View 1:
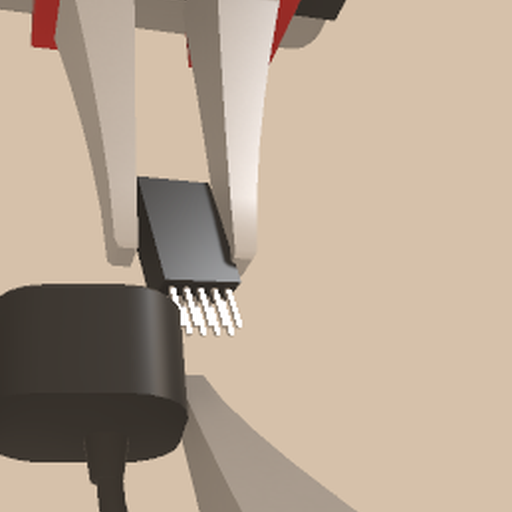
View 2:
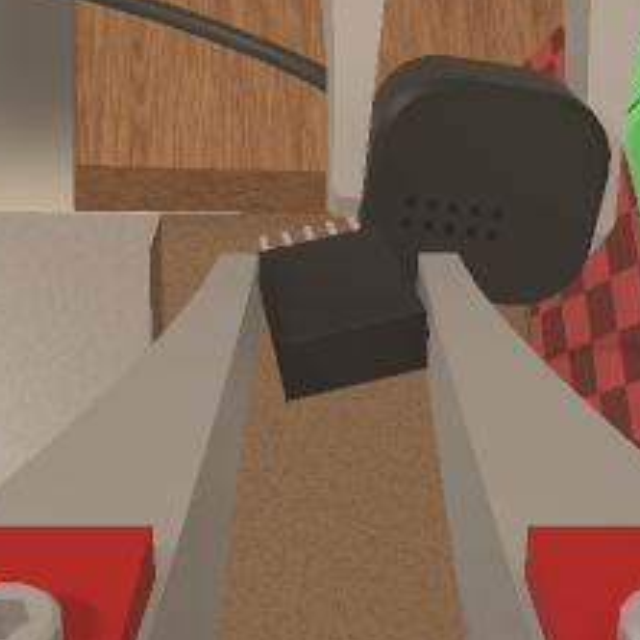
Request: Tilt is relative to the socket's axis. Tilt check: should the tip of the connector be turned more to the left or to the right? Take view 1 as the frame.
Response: left
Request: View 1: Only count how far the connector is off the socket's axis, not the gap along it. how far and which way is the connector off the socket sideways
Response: 15.6 mm right
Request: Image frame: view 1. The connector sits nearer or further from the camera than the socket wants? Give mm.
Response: Further, 5.6 mm.
